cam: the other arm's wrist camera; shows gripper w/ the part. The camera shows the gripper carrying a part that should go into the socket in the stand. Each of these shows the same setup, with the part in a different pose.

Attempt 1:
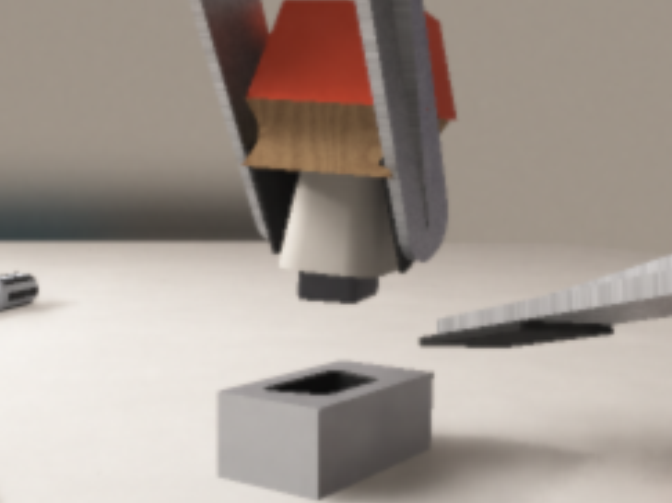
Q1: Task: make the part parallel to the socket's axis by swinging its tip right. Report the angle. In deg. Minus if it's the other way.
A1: 3
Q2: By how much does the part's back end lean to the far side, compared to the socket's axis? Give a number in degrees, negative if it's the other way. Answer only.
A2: -2
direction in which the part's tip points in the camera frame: [-0.07, 0.96, 0.27]

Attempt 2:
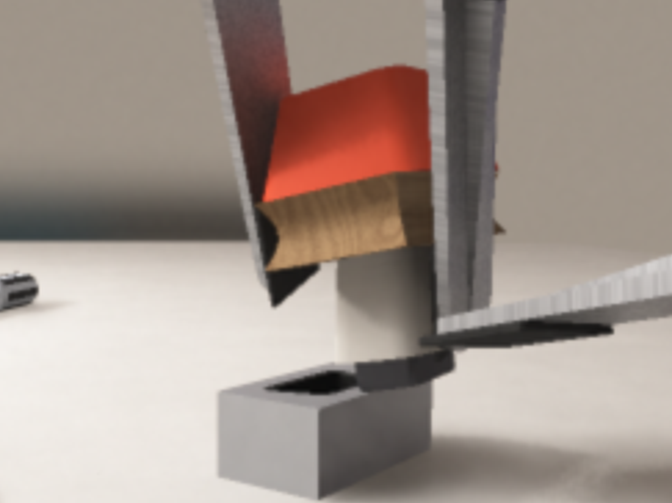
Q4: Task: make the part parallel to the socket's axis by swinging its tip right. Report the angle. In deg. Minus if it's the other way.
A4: -10
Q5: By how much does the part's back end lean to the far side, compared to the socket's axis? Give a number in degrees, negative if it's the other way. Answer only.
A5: 5
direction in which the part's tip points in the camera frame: [0.16, 0.98, 0.14]

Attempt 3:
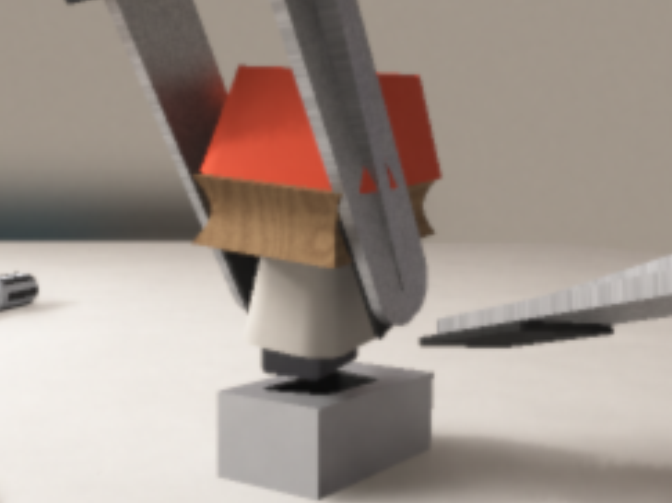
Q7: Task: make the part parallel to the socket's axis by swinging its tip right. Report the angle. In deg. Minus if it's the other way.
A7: 2
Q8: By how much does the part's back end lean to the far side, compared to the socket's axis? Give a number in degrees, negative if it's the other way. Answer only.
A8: -8
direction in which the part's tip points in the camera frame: [-0.05, 0.93, 0.36]

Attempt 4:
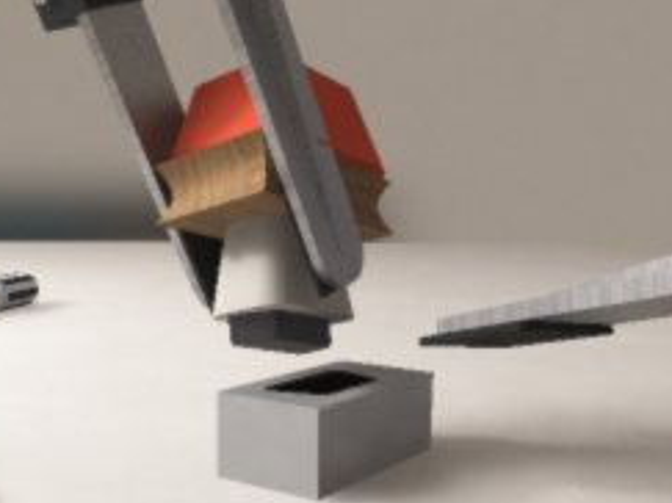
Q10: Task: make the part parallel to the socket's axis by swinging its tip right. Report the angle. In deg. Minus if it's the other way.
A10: -4
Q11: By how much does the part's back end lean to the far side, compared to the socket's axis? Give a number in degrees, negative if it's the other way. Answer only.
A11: 18
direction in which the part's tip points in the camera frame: [0.05, 1.00, -0.09]

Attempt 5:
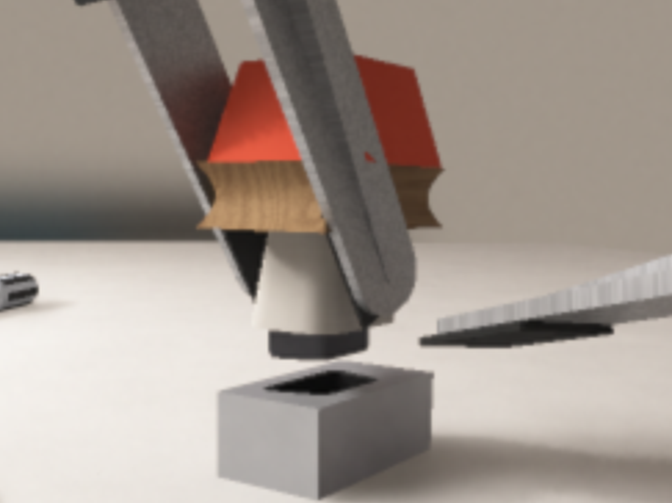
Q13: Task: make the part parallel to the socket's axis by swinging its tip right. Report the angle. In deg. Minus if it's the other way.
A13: 0
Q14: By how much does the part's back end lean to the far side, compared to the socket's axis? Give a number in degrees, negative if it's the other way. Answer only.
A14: 0
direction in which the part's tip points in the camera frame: [-0.01, 0.97, 0.23]

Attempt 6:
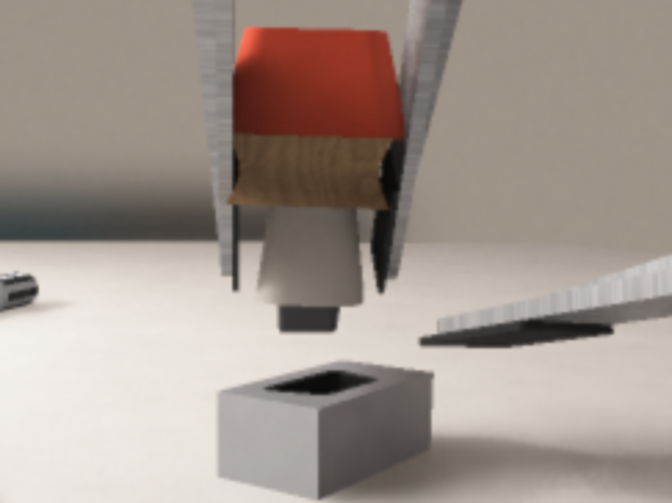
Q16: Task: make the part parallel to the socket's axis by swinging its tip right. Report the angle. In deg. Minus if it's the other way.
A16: 1
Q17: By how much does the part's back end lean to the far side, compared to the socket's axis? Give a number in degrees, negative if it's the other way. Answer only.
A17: -3
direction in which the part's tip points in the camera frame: [-0.03, 0.96, 0.28]

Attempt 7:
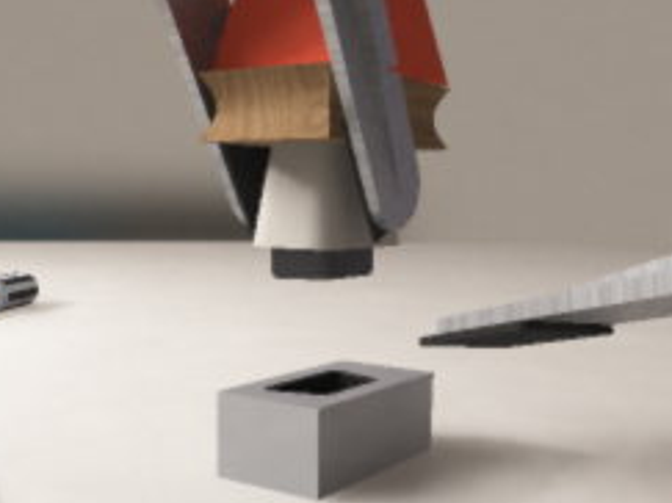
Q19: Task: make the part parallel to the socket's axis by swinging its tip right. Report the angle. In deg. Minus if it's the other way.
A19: 0
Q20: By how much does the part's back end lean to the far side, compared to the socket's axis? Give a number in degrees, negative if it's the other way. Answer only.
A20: 0
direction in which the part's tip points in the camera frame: [-0.01, 0.97, 0.23]

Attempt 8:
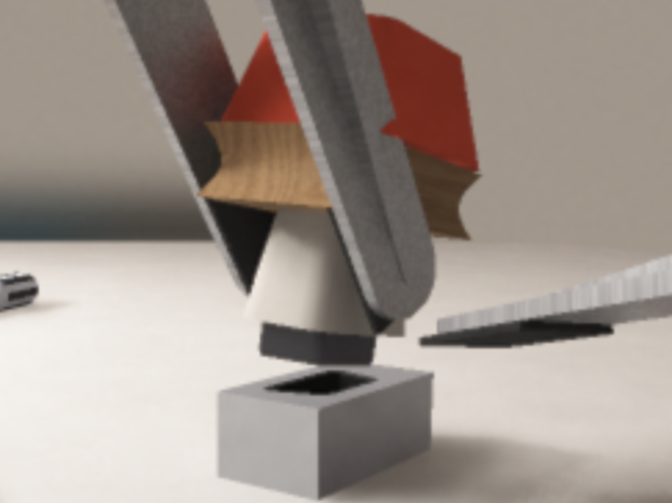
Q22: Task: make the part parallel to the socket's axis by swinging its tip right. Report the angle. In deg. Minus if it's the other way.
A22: 7
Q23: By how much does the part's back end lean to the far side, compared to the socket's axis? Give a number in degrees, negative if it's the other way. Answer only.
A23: 5
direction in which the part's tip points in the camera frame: [-0.14, 0.98, 0.14]
